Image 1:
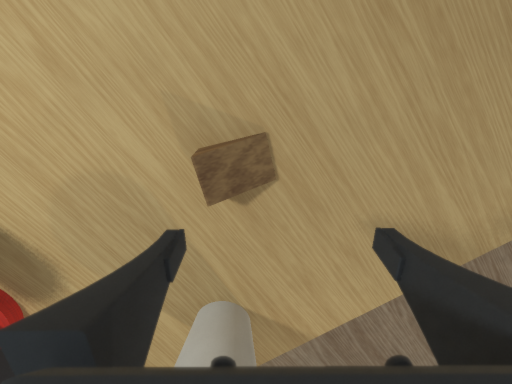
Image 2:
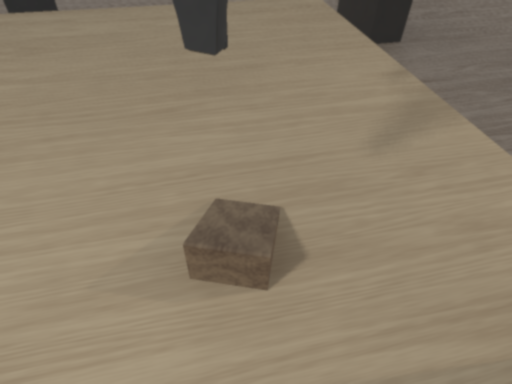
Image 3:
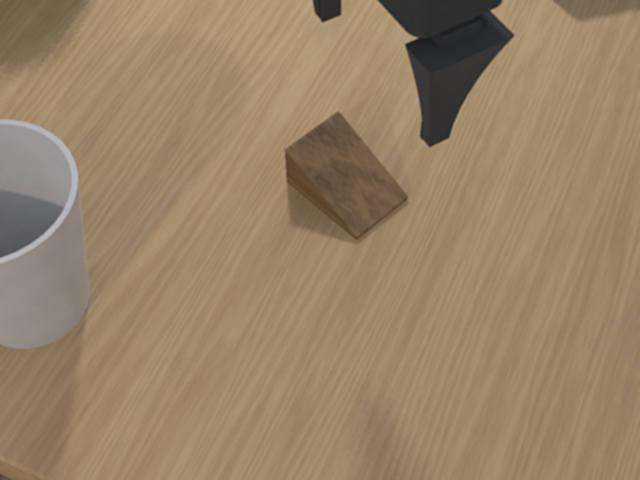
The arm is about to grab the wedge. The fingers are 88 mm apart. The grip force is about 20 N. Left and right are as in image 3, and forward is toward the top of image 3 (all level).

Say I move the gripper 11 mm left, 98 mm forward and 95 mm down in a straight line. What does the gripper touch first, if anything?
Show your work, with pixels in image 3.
Path of the gripper's tip: (378, 73) to (348, 68)
Height above the table: 123 mm to 28 mm
Nothing is in the way.
Answer: Nothing
